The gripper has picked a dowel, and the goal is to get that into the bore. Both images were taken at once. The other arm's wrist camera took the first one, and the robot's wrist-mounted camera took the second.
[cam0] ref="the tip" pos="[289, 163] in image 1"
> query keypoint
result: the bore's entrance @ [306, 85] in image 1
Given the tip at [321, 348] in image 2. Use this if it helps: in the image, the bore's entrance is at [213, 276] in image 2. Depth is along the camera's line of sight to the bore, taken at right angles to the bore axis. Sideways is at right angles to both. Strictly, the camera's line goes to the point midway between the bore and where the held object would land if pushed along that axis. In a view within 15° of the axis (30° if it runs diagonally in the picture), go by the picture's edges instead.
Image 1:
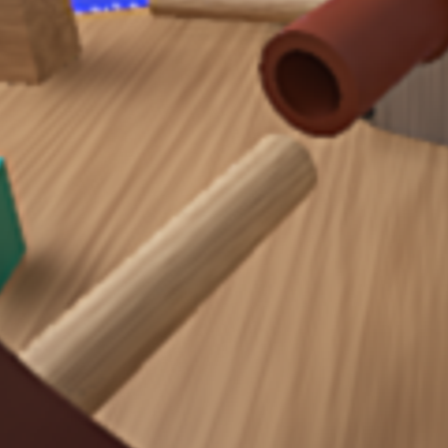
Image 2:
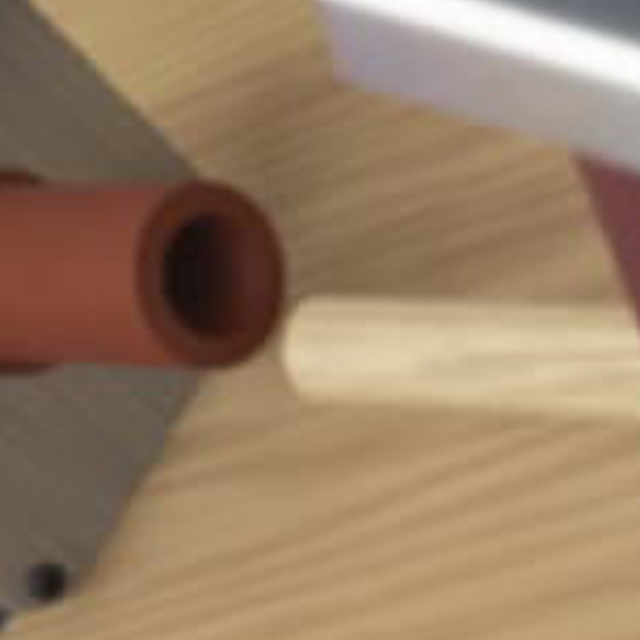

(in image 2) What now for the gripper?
Move the dowel 7 mm up in the image and 9 mm closer to the camera. Then slide it straight in.

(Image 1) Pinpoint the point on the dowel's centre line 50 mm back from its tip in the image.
[66, 376]

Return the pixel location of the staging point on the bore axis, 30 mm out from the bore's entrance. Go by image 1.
[189, 178]

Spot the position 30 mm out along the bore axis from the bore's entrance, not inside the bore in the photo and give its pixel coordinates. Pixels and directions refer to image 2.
[424, 280]

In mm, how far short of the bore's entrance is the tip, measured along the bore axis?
6 mm

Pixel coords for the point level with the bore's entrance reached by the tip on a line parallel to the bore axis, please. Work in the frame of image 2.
[280, 346]

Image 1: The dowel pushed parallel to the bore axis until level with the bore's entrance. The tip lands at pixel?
[310, 145]
